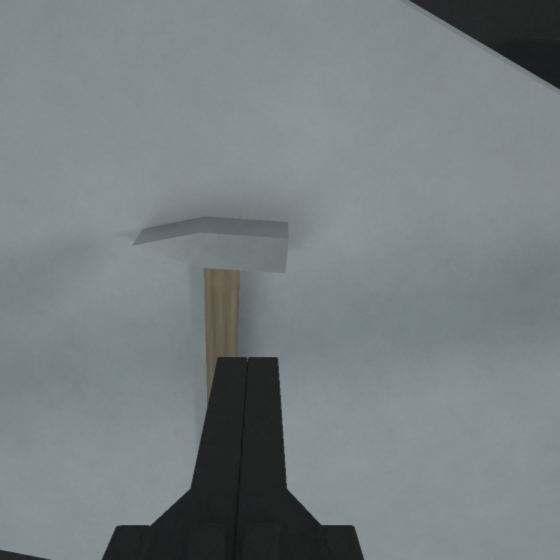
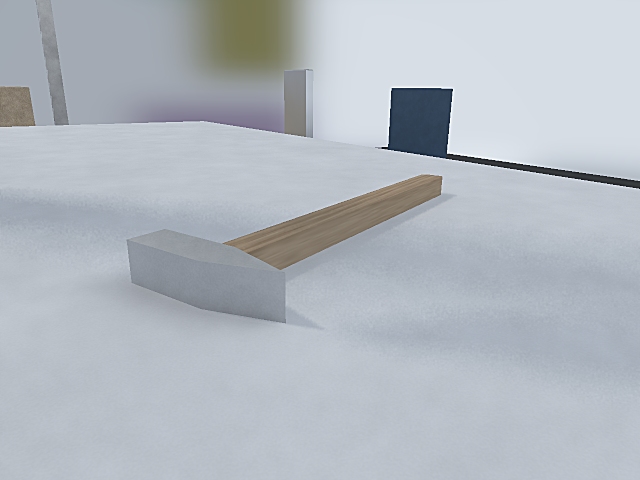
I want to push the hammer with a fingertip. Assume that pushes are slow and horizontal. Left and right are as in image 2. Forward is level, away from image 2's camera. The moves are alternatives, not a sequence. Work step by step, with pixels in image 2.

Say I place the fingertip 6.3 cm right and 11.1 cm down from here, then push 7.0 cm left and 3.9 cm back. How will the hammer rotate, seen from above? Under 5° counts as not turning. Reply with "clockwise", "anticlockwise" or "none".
Center of mass: (235, 256)
Path: (292, 282) to (75, 325)
Looking along the push, its line passes 3.1 cm left of the center of mass.
Pushing on the left turns it clockwise.
Answer: clockwise

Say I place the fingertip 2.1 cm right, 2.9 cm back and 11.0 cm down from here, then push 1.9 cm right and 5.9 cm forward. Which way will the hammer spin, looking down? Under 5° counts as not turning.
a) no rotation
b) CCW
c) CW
Center of mass: (235, 256)
Path: (169, 312) to (248, 256)
Looking along the push, its line passes 0.1 cm right of the center of mass.
That leaves almost no lever to turn it.
Answer: a
